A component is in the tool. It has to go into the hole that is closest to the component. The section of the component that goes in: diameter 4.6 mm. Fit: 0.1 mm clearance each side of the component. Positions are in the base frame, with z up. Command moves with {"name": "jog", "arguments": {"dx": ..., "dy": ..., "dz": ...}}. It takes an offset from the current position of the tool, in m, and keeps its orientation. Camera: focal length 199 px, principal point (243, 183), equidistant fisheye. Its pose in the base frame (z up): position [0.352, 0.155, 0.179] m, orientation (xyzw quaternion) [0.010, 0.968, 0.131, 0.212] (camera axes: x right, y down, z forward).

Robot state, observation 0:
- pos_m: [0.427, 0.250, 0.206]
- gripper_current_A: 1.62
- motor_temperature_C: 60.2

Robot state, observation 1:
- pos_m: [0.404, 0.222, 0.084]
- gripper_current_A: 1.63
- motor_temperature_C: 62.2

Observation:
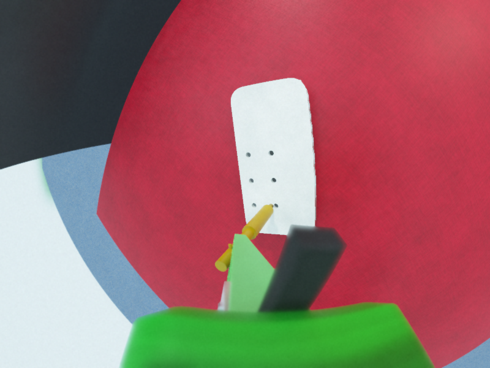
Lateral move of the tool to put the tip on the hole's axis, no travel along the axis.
{"name": "jog", "arguments": {"dx": -0.004, "dy": 0.000, "dz": 0.000}}

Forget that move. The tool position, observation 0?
[0.427, 0.250, 0.206]
